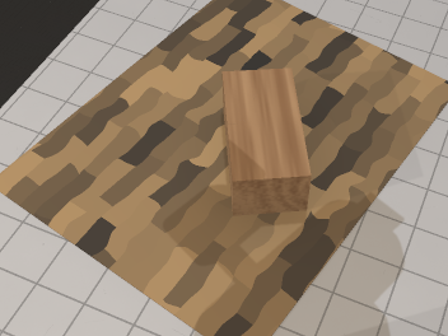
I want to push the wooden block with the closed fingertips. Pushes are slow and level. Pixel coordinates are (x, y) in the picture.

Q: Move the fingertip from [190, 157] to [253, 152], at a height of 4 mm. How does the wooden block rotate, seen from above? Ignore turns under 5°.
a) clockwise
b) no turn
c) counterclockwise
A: b
